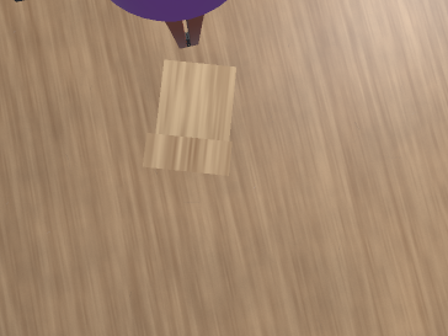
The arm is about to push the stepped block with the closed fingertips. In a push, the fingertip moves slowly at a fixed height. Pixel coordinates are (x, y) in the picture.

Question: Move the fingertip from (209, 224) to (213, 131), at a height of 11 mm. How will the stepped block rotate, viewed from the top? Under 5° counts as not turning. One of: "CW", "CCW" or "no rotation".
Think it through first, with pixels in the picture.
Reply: In the picture, it goes mostly up.
The center of mass is at (192, 134).
The push's line passes right of the center of mass.
Pushing up, right of the center of mass, turns it counterclockwise.
Answer: CCW
